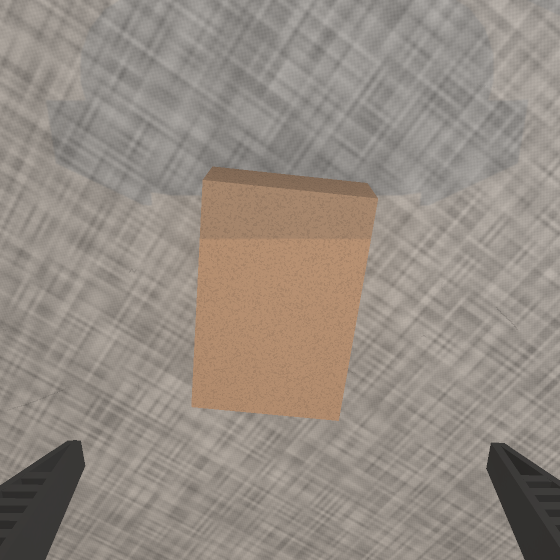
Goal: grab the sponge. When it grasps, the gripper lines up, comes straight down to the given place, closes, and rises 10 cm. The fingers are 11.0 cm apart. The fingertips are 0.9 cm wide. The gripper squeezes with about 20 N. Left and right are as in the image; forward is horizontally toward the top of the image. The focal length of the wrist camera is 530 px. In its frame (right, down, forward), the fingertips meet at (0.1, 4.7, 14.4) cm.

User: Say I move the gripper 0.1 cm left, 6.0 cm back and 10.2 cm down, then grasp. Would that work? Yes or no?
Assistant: No
